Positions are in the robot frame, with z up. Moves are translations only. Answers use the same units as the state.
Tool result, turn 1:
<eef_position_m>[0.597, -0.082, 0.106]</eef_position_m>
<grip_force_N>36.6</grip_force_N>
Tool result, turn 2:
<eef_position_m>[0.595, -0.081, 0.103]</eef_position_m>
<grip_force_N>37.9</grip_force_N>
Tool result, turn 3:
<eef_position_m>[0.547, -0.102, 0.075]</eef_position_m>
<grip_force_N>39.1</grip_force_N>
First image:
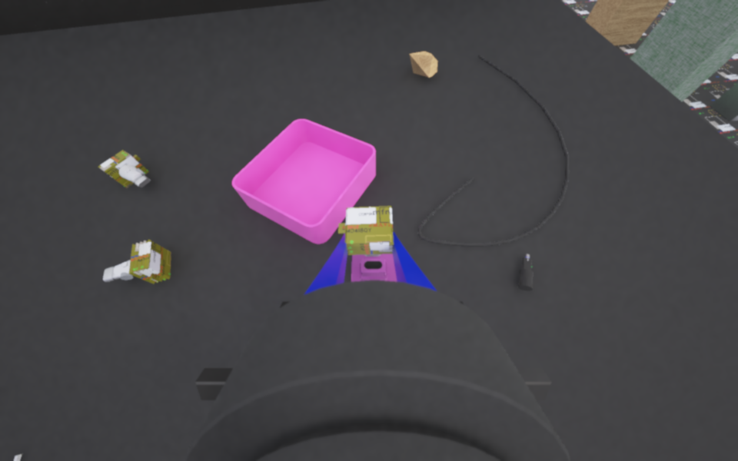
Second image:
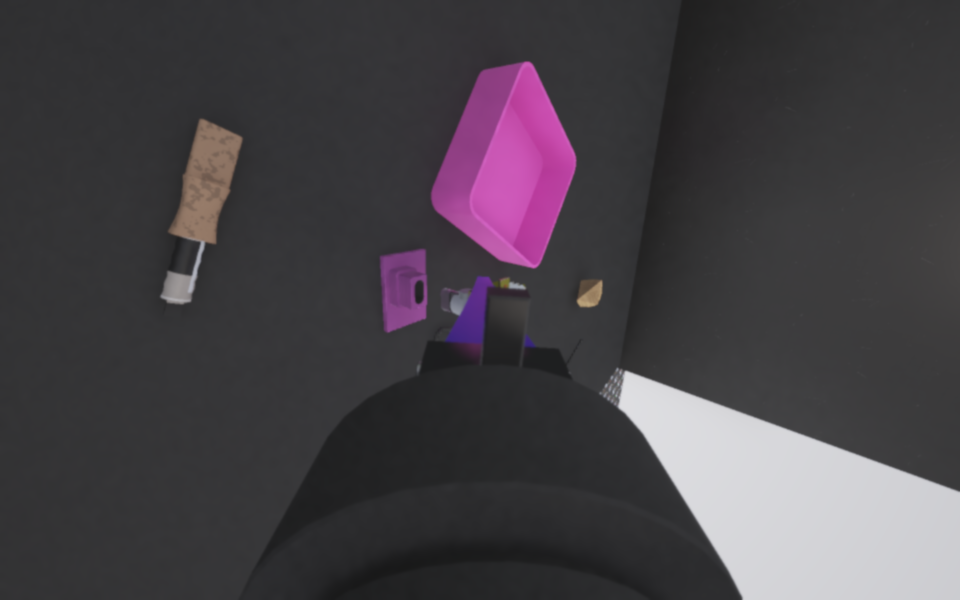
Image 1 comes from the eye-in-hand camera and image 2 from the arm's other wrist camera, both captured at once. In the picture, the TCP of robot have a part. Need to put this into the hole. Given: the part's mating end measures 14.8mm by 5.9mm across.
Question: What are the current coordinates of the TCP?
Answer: [0.547, -0.102, 0.075]

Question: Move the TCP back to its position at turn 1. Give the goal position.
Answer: [0.597, -0.082, 0.106]

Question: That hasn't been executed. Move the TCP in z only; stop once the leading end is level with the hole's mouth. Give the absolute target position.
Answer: [0.547, -0.102, 0.054]
